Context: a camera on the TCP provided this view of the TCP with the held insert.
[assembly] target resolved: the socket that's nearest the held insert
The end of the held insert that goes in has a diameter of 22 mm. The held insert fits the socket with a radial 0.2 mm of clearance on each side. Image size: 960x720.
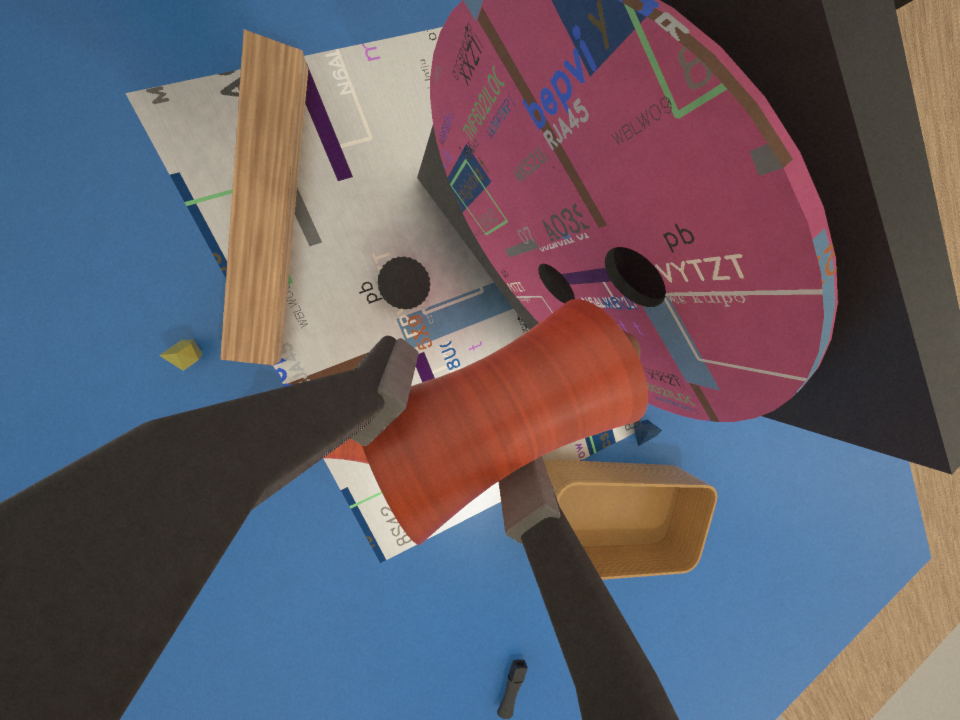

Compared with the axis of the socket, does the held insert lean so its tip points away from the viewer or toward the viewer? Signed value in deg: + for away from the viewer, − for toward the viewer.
9

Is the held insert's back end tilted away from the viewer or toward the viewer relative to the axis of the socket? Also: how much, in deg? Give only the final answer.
9 degrees toward

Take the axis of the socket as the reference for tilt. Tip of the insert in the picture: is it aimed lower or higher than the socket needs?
lower

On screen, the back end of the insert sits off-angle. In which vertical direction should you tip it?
Down

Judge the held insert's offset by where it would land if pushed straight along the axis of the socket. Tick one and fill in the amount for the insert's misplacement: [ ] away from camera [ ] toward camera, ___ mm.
Away from camera, 9.0 mm
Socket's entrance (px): [633, 278]
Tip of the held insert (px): [630, 345]
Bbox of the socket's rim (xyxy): [604, 246, 665, 307]
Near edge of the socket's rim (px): [648, 260]
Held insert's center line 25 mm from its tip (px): [564, 379]
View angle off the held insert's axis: 57 degrees
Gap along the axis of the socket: 11.7 mm
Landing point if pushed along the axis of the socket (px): [655, 321]
